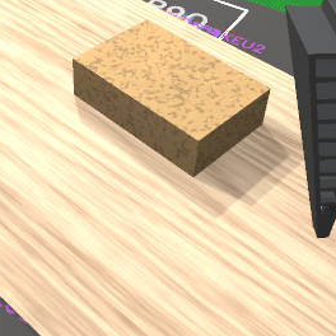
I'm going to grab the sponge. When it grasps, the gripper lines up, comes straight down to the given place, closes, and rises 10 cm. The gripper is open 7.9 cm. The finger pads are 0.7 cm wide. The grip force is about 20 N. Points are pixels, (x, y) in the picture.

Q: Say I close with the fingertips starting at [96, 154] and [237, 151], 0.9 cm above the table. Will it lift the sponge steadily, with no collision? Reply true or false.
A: false
